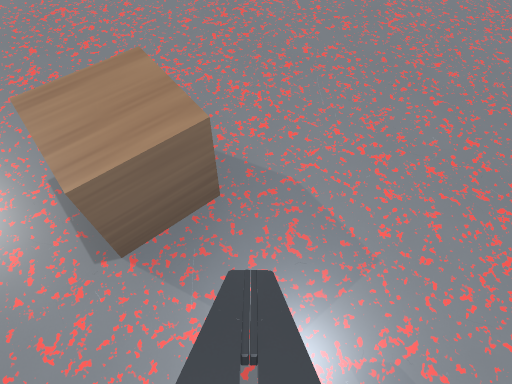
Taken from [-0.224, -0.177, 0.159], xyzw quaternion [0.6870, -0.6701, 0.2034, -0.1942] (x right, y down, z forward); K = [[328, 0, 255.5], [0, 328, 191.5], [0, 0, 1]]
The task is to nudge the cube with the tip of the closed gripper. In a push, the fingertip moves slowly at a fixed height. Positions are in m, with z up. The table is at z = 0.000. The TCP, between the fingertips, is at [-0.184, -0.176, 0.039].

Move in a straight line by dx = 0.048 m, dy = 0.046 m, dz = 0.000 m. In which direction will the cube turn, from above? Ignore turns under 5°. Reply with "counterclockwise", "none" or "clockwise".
none

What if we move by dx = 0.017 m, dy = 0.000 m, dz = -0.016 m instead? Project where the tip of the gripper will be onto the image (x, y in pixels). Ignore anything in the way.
[251, 248]

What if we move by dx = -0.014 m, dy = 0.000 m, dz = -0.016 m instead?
[249, 321]

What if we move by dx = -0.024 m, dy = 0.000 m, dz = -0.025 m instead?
[248, 352]

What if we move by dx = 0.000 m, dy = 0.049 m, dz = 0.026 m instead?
[90, 241]

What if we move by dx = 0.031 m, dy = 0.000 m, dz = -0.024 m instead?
[252, 226]

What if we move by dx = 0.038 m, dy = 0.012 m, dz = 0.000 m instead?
[226, 188]

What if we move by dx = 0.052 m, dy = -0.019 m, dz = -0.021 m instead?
[290, 189]
